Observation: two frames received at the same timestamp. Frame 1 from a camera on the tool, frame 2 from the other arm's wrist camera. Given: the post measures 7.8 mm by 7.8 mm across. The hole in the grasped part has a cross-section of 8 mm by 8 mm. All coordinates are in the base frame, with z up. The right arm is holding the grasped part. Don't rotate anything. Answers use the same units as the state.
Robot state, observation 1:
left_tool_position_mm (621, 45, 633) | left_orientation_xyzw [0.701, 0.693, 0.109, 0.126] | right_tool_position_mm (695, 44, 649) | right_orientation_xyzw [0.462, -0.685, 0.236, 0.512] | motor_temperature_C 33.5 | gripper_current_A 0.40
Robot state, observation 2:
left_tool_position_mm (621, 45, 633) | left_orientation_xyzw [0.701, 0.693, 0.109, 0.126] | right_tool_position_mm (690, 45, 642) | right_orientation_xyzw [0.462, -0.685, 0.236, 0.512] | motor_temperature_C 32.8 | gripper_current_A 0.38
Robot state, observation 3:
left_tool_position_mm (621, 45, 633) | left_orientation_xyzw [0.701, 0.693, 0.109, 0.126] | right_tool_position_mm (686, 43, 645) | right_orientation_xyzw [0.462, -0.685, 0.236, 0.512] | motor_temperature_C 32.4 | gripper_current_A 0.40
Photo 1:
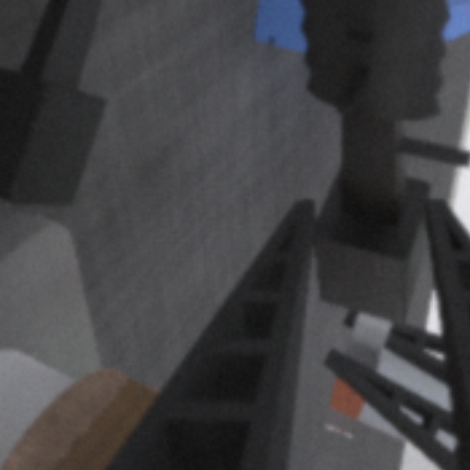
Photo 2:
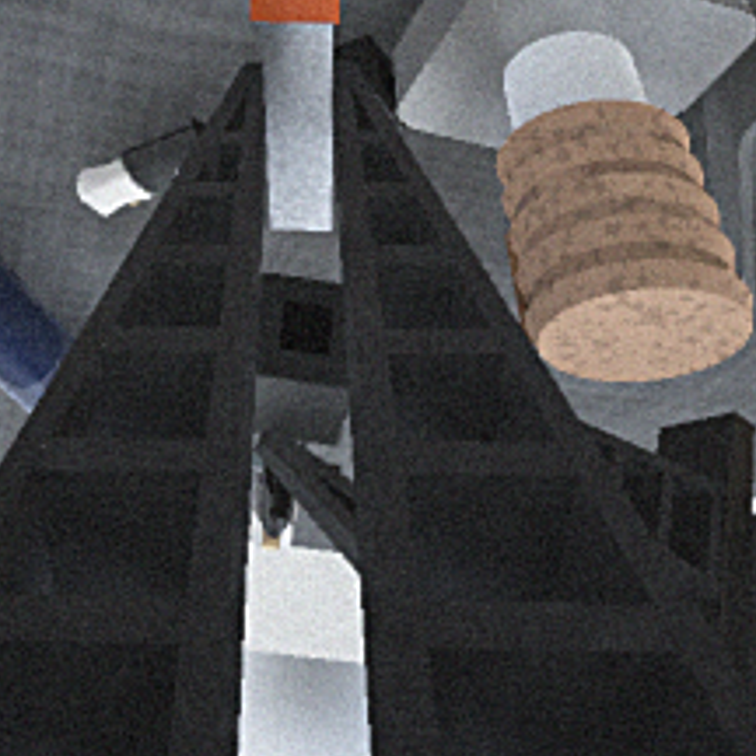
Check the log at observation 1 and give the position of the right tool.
(695, 44, 649)
